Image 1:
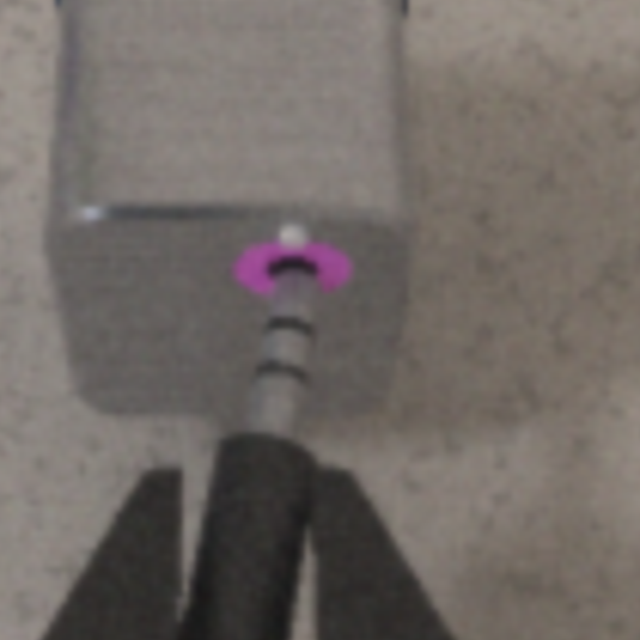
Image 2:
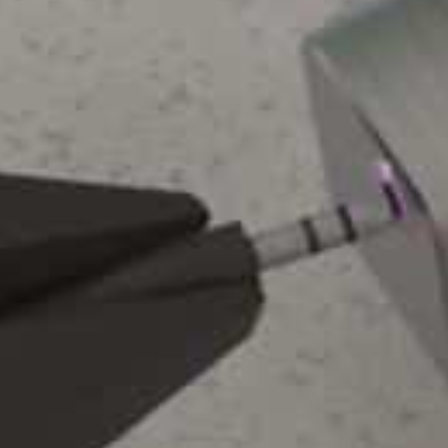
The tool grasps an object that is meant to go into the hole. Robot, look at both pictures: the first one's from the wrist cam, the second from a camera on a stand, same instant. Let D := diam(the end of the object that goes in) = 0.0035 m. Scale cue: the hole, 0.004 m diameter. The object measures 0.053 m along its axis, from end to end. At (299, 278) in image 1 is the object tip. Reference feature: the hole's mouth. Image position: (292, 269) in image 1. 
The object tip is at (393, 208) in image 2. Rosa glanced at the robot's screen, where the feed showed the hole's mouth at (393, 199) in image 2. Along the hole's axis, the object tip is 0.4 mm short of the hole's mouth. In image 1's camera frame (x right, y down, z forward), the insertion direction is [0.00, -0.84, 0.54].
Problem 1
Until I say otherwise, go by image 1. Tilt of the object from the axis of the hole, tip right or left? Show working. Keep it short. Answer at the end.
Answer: Tip at (299, 278)
20 mm back along its center line: (252, 541)
If it were straight, that would be at (304, 551)
The difference has a component of 51.7 px left
At about 15.49 px/mm, that's 51.7 / 15.49 = 3.3 mm
Its rear end leans asin(3.3 / 20) = 9° that way, so its tip points right
Answer: Right
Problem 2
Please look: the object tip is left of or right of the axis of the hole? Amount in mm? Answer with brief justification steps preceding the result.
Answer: Tip at (299, 278), hole at (292, 269)
Gap along the axis ≈ 0.4 mm
Pushed straight in, it lands at (298, 274)
Its miss has a component of 6.2 px right
Scale that way ≈ 14.09 px/mm
Offset = 6.2 / 14.09 = 0.4 mm
Answer: Right, 0.4 mm
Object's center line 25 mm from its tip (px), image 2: (135, 293)
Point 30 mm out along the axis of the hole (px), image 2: (107, 351)
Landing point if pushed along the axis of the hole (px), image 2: (396, 207)
